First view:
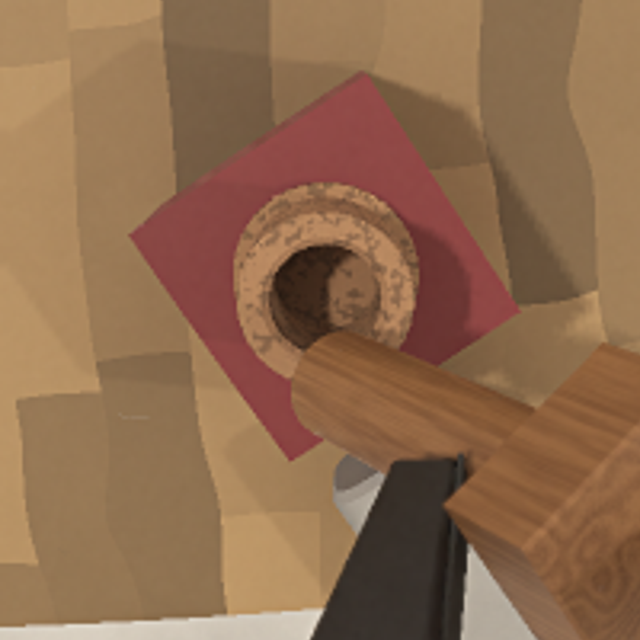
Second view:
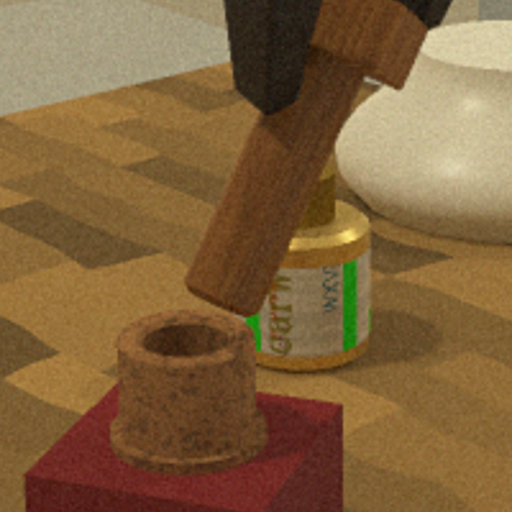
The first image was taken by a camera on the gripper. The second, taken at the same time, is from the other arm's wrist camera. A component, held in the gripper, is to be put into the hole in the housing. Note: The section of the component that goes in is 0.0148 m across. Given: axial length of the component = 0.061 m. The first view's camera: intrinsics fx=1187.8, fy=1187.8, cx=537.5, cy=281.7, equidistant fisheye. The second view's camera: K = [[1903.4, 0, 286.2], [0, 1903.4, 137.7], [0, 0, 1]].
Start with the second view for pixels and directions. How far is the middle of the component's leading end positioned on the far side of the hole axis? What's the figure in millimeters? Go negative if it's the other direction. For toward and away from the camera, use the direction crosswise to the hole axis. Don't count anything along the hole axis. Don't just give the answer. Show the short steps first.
The second view: tip at [218, 303], hole at [185, 336]
The first view: tip at [333, 381], hole at [325, 301]
Let g be the gap along the axis, d the offset away from the second view's camera, and s the offset to the right in the second view
s ≈ 5.9 mm
In the second view it looks 5.5 mm out along the axis: 0.92 g + 0.4 d = 5.5
In the first view it looks 10.8 mm out along the axis: 0.21 g - 0.83 d + 0.52 s = 10.8
Solving: g = 9.0 mm, d = -7.0 mm
Answer: -7.0
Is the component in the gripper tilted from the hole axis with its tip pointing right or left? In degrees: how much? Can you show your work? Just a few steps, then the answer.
Tip at [218, 303]
50 mm back along its center line: [333, 46]
If it were straight, that would be at [212, 31]
The difference has a component of 124.0 px right
At about 5.75 px/mm, that's 124.0 / 5.75 = 21.6 mm
Its rear end leans asin(21.6 / 50) = 26° that way, so its tip points left
Answer: Left, 26°
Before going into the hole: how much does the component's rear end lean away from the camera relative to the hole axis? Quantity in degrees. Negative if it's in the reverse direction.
17
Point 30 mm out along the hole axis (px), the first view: [324, 356]
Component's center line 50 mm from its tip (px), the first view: [580, 503]
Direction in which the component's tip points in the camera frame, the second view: [-0.41, 0.91, 0.00]
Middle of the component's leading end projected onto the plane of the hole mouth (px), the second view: [219, 350]
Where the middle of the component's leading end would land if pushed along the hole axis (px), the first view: [333, 364]
